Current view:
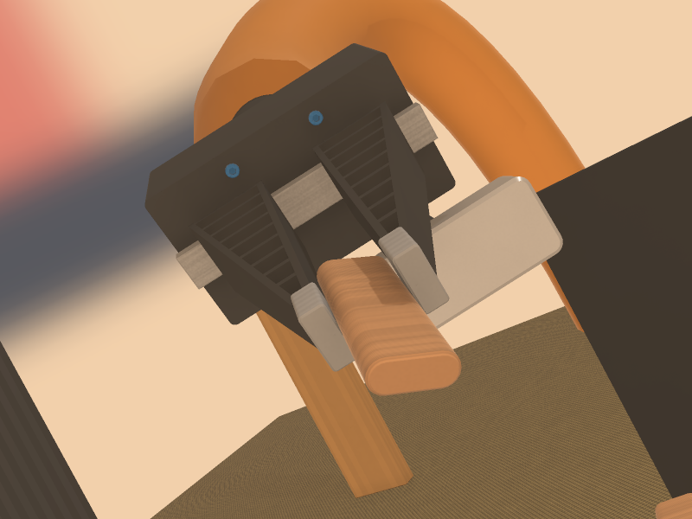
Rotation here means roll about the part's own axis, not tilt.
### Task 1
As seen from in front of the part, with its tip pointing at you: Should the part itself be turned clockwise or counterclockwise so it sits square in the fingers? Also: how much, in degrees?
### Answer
29° counterclockwise
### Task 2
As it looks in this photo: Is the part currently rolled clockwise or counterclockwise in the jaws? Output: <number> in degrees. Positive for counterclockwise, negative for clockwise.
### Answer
-29
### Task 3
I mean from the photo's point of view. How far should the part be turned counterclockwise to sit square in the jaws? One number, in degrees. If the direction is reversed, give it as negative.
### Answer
29
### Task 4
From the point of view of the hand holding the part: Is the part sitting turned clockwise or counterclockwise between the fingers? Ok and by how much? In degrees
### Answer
29° counterclockwise
